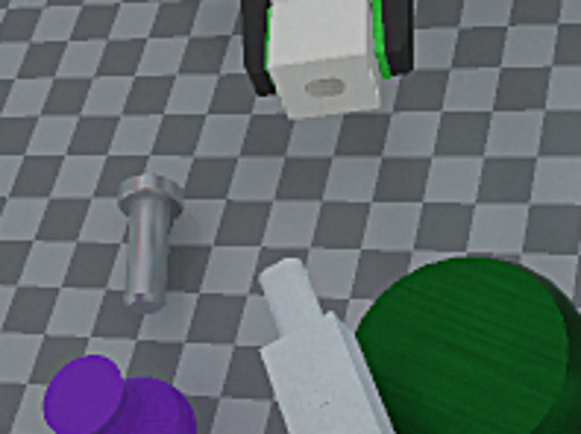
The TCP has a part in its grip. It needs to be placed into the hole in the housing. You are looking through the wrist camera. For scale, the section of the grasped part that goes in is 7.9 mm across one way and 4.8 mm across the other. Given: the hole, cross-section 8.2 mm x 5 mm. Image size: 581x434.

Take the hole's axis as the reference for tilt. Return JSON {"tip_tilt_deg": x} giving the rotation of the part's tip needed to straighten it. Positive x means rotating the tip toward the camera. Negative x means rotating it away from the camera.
{"tip_tilt_deg": 4}

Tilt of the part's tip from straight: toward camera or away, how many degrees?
Away, 4°

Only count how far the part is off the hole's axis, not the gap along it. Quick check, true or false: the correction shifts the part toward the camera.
False

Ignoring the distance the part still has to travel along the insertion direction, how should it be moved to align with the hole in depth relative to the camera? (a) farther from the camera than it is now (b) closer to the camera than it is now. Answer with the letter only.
a

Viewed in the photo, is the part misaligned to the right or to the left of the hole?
Left

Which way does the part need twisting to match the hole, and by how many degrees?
Clockwise, 10°

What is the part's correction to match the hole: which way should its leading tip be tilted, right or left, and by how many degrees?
Right, 19 degrees

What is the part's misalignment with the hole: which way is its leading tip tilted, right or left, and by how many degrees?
Left, 19 degrees

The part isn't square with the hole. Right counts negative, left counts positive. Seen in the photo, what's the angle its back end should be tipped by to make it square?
19°
